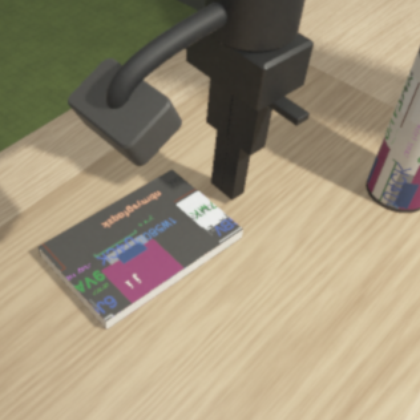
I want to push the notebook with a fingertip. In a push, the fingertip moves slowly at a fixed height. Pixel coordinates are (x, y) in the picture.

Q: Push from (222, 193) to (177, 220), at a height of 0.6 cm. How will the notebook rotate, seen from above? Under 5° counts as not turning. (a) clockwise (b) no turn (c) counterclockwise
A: b

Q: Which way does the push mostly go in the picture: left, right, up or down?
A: left
